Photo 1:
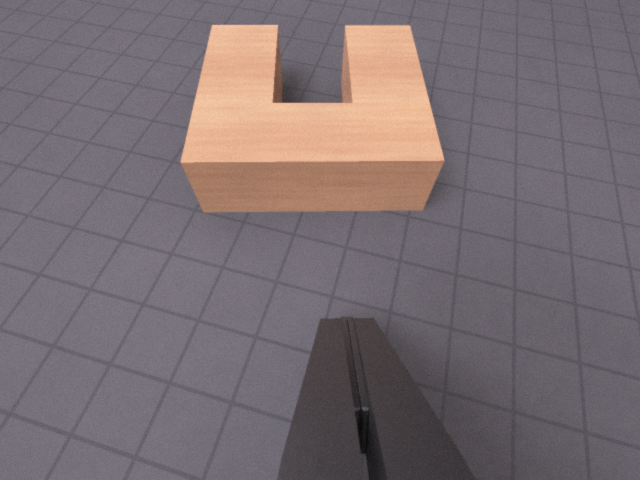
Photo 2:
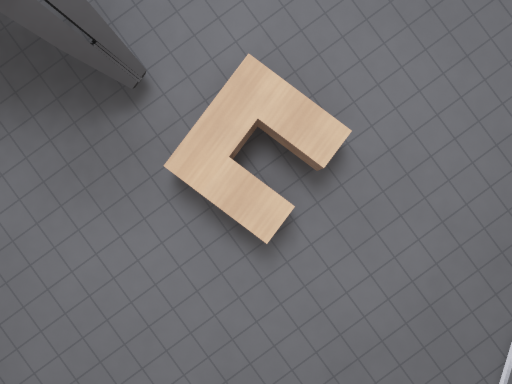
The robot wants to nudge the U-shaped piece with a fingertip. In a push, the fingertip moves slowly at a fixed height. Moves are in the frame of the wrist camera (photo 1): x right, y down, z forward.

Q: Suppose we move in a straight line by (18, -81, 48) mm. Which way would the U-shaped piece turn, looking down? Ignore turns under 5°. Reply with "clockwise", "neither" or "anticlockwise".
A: anticlockwise

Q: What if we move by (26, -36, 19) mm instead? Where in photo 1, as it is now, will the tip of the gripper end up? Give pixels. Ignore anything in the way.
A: (413, 221)

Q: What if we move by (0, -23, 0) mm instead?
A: (346, 258)

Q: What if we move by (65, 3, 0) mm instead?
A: (556, 343)

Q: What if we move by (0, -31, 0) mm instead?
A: (346, 235)
